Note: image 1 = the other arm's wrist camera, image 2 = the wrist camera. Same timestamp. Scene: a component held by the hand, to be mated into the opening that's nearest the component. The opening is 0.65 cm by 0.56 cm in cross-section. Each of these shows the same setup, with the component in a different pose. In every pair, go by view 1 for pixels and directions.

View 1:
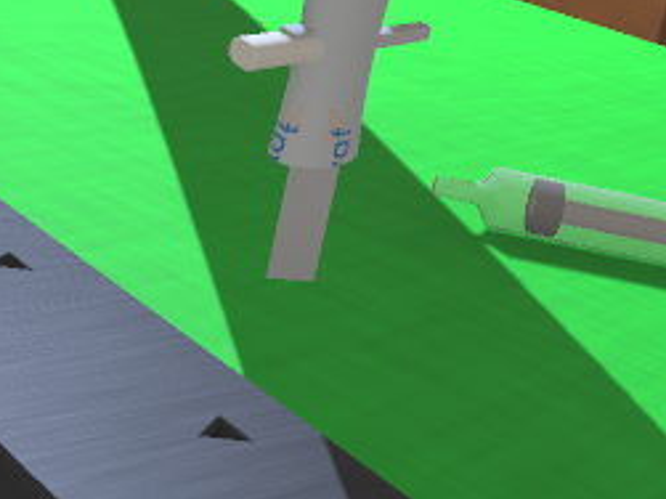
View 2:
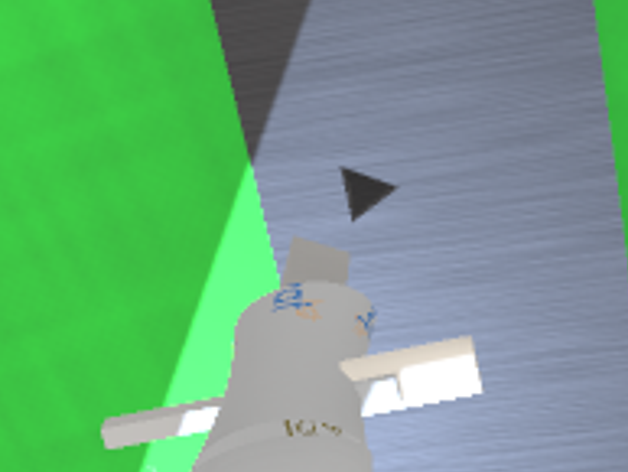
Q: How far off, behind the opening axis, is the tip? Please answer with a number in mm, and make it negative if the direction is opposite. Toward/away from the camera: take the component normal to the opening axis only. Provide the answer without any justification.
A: -1.2

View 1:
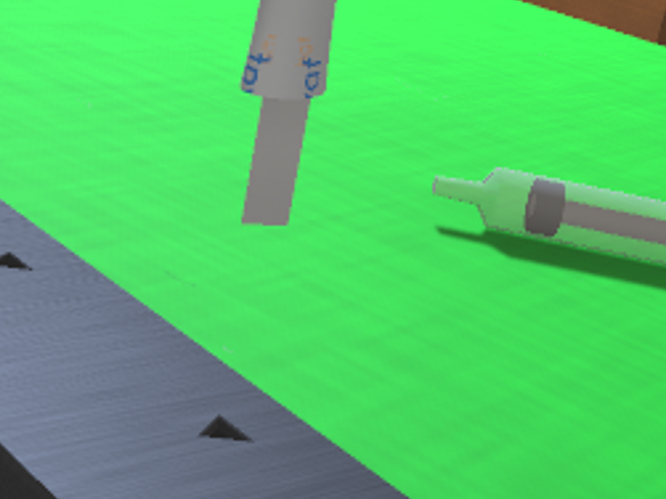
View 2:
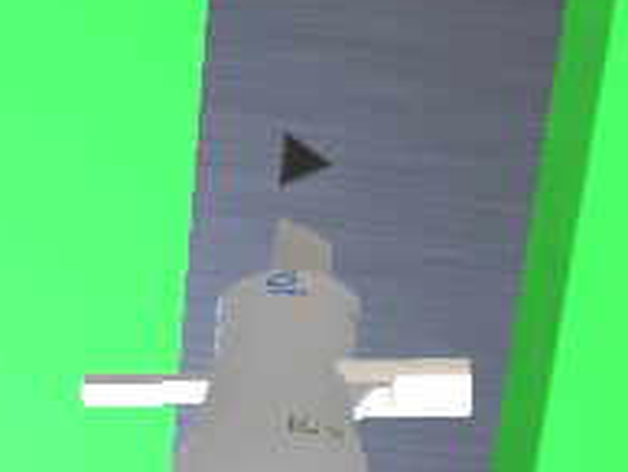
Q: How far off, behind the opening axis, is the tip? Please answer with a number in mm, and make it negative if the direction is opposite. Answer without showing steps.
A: -1.6
